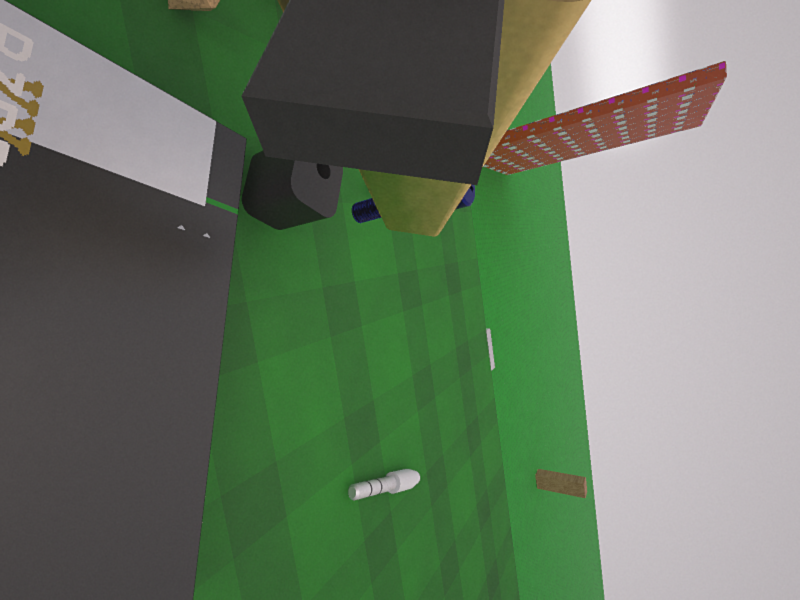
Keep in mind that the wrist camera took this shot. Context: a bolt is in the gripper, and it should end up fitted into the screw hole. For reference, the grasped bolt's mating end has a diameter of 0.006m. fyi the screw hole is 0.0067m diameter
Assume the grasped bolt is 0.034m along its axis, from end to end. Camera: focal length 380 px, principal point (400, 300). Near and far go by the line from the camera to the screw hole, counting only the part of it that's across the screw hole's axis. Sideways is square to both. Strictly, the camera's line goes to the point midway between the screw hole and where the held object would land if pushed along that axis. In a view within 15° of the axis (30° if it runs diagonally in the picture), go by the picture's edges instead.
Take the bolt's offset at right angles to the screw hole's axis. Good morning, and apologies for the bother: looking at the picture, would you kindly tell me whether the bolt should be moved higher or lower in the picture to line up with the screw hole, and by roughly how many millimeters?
Higher, by 16 mm
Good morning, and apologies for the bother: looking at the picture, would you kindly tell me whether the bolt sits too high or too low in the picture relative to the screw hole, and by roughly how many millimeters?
Too low, by 16 mm
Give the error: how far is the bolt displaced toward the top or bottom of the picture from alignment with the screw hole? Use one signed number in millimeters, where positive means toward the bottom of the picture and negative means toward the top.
+16 mm
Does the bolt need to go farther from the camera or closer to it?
Farther from the camera, by 18 mm.
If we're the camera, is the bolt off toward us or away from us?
toward us
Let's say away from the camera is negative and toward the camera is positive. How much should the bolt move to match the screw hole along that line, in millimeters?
-18 mm
